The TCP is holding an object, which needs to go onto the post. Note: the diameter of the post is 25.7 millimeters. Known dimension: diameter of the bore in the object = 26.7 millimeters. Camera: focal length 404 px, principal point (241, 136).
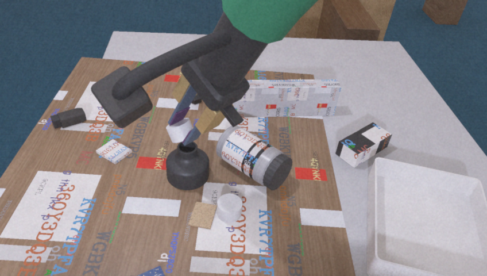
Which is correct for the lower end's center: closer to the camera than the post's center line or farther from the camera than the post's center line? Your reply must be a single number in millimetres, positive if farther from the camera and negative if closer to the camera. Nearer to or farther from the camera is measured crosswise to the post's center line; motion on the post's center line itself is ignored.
-4
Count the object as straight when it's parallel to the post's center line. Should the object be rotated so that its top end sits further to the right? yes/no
yes
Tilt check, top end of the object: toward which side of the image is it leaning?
Left
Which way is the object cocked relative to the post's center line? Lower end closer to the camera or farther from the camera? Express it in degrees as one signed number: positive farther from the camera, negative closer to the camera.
-23
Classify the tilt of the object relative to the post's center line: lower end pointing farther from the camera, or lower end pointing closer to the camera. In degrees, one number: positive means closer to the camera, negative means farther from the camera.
23
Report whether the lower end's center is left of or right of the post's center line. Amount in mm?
left, 4 mm
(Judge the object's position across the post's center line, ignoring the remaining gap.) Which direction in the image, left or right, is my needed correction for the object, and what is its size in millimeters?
Right, 4 mm
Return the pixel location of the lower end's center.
(183, 137)
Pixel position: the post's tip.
(187, 146)
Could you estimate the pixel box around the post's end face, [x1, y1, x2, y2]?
[177, 140, 197, 153]
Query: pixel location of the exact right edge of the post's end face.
(197, 146)
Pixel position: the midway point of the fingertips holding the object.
(182, 131)
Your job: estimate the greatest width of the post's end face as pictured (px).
20 px
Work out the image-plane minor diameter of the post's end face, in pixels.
13 px
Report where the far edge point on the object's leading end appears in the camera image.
(185, 133)
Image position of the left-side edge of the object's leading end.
(172, 141)
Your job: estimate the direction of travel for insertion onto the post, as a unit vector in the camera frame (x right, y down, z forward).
[-0.07, 0.76, 0.64]
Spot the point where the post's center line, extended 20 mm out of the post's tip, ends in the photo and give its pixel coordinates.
(187, 134)
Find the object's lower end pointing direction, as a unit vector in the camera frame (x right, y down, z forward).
[0.33, 0.89, 0.33]
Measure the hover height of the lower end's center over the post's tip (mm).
19 mm
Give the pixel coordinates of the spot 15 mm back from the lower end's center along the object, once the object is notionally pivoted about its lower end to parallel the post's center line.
(183, 127)
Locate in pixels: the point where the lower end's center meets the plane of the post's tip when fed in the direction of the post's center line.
(183, 148)
